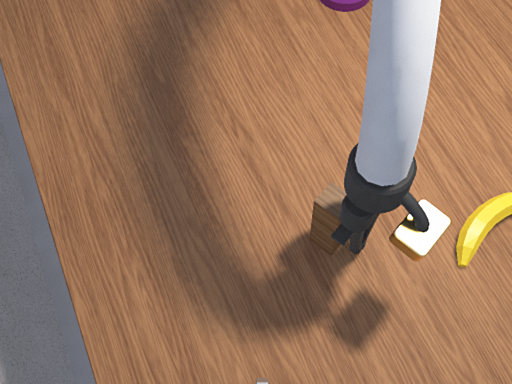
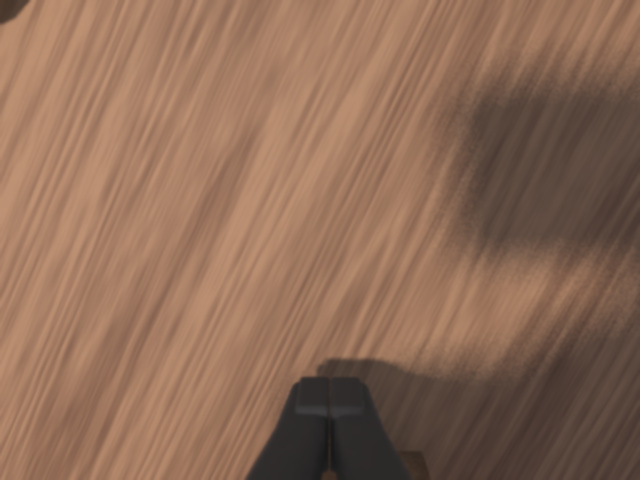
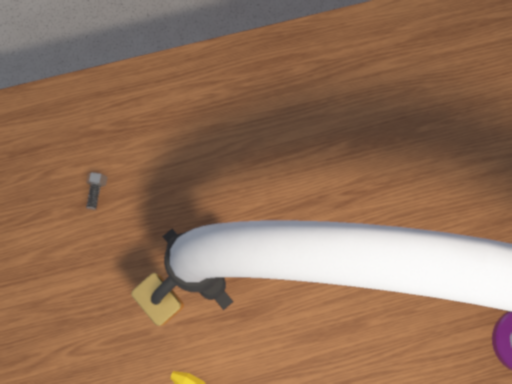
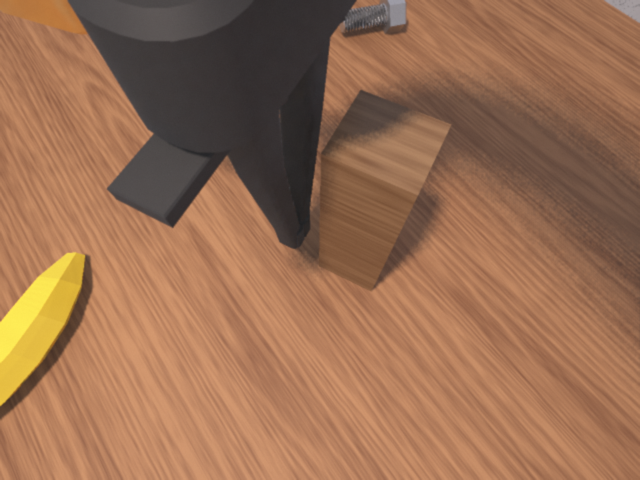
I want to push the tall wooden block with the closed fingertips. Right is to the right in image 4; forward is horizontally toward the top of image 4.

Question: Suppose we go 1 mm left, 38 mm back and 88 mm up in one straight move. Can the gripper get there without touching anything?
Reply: Yes.
